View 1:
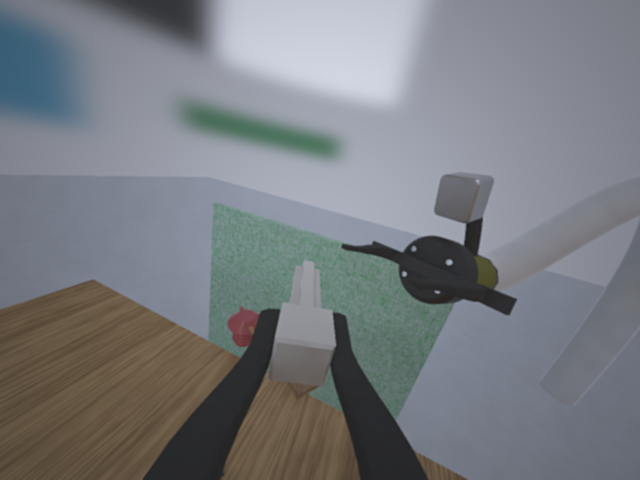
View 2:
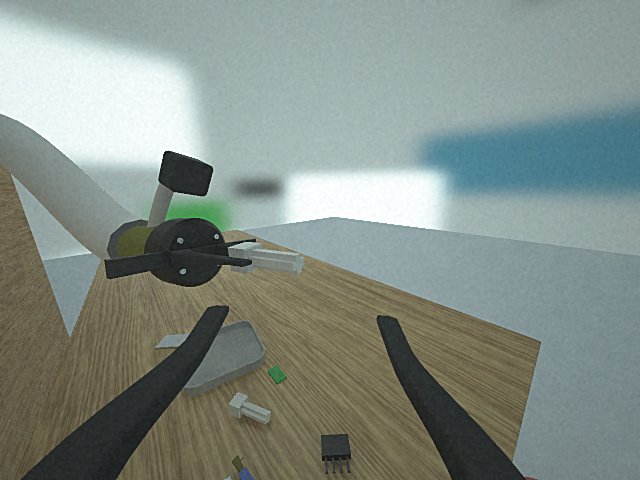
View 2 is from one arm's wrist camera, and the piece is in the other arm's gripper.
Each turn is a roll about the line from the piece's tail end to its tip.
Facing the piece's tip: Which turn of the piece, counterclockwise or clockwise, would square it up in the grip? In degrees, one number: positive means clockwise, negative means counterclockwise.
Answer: 6.7
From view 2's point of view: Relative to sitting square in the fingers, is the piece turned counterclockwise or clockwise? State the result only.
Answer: counterclockwise
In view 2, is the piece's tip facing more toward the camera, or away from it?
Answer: toward
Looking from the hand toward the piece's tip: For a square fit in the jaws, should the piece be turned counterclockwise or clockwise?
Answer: counterclockwise
